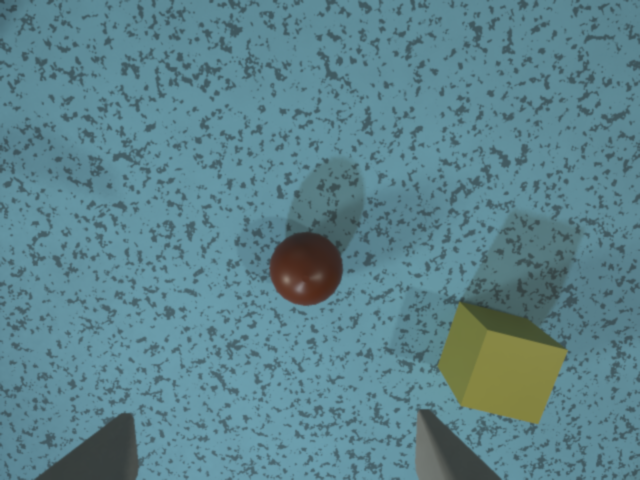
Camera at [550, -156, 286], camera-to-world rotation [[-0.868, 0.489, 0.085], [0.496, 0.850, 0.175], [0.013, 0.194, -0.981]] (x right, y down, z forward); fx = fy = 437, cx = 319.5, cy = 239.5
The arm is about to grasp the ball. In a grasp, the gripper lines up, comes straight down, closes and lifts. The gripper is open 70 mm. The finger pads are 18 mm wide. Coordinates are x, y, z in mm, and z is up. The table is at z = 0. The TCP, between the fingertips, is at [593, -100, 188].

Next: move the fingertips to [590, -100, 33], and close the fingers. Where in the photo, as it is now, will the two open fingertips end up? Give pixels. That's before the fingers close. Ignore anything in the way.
[244, 271] and [361, 270]

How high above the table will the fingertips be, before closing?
33 mm

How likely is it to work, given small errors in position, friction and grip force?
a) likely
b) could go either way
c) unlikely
b

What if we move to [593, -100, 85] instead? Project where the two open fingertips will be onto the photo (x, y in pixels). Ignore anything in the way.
[222, 303] and [367, 301]

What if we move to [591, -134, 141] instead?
[139, 272] and [344, 270]

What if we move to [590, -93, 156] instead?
[196, 389] and [411, 386]
